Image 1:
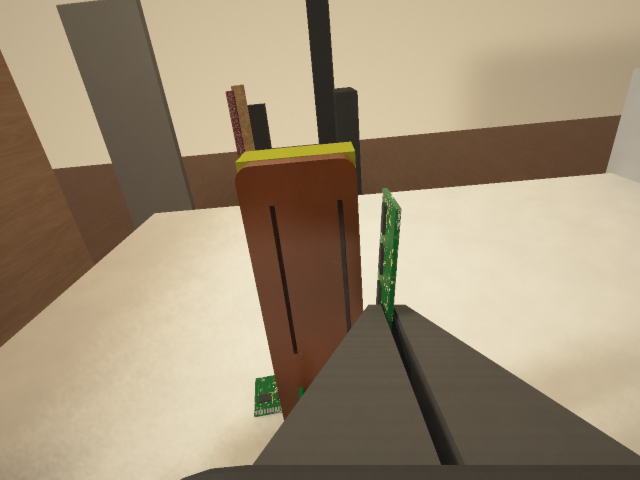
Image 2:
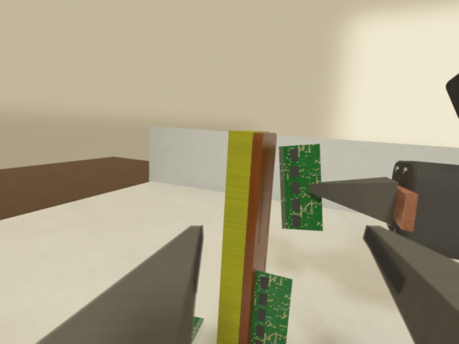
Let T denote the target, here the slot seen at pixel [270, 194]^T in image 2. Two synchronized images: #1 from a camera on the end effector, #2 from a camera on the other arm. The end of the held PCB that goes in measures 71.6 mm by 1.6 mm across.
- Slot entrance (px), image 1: [345, 283]
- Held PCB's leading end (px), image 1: [379, 280]
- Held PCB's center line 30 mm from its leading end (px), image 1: [387, 320]
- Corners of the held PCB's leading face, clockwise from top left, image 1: [382, 191], [386, 191], [376, 355], [372, 355]
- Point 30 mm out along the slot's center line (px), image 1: [351, 333]
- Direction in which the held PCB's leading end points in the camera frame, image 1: [0.07, -0.30, 0.95]
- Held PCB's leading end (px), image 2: [280, 187]
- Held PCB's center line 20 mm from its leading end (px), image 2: [303, 187]
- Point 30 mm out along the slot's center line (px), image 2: [306, 199]
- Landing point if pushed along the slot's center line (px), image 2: [274, 186]
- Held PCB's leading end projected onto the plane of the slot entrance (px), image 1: [377, 272]
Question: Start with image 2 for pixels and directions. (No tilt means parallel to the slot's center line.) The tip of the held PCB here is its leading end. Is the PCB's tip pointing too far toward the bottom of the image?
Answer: Yes
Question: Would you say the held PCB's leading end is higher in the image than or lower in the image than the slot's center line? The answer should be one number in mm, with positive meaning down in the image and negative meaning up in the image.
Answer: -7
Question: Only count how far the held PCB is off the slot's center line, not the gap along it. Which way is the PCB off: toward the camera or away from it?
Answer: Away from the camera, 12 mm.
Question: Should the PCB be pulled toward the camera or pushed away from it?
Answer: pulled
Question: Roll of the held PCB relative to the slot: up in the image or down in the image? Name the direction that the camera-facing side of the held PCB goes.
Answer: Up
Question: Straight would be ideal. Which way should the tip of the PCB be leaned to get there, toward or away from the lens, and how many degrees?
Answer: Toward the lens, 5°
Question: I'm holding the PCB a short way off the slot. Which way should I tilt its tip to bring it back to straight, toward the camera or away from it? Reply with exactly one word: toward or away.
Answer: toward
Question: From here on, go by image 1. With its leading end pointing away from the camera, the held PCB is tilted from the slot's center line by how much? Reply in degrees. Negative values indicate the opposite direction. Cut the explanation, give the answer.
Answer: 9
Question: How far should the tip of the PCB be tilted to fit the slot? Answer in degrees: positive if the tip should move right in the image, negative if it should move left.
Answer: -2°
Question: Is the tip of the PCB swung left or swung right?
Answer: It's swung right.
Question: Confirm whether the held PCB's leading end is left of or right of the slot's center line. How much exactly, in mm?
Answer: Right, 13 mm
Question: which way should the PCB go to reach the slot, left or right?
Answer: left
